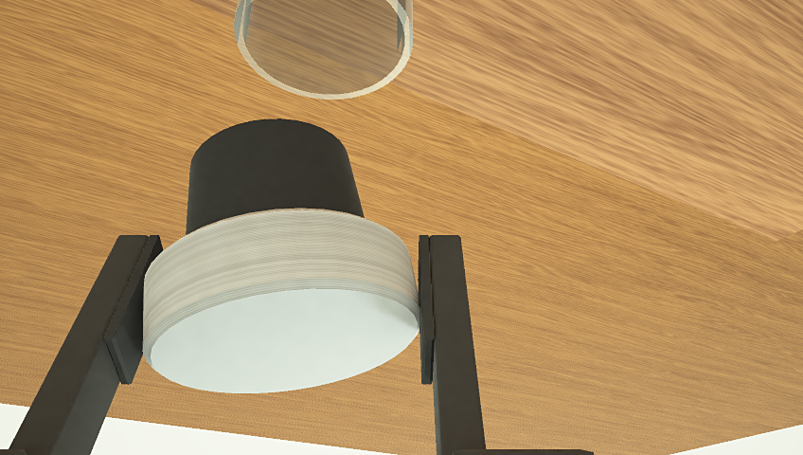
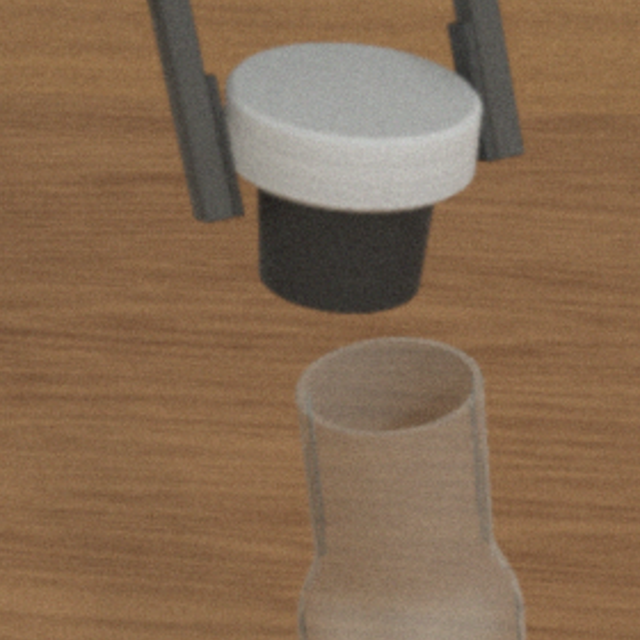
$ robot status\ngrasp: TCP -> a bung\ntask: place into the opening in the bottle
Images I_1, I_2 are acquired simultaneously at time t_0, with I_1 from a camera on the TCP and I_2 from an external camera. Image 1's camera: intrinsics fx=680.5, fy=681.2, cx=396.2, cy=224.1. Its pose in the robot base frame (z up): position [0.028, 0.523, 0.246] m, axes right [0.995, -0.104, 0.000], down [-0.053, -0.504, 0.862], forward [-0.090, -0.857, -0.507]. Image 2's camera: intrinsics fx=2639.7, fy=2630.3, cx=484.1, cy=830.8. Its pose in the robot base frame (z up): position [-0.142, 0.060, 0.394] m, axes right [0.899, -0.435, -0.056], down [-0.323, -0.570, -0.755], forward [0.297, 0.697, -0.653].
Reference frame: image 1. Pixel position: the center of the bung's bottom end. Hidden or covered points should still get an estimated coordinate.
(271,170)
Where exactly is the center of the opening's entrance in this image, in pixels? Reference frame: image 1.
(324,40)
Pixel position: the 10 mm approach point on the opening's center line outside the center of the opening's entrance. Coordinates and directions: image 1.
(321,81)
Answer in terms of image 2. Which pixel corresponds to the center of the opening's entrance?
(389,385)
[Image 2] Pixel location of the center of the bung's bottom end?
(339,277)
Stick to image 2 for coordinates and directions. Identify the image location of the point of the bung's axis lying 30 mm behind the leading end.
(353,105)
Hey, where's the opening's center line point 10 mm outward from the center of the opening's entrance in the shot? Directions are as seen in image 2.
(384,335)
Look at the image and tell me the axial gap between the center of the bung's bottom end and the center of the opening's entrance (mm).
25.7 mm
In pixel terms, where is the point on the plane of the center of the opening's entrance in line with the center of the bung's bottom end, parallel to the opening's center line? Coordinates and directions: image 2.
(353,409)
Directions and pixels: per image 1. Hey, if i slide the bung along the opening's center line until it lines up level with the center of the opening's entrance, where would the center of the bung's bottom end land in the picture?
(283,59)
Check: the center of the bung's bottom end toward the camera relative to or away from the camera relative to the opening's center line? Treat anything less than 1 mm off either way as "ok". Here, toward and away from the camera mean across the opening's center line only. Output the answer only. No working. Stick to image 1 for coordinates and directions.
away
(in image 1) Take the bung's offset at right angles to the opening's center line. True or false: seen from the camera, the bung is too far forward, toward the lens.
False
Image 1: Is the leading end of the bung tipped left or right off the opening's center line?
left
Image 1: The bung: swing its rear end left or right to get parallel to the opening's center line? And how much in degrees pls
left, 10 deg
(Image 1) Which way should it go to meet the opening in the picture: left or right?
Right
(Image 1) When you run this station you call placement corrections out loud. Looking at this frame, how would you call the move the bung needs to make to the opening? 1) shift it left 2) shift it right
2
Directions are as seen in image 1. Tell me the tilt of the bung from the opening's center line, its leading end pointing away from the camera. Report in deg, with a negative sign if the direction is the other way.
2
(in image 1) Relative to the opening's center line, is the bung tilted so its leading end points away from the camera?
yes
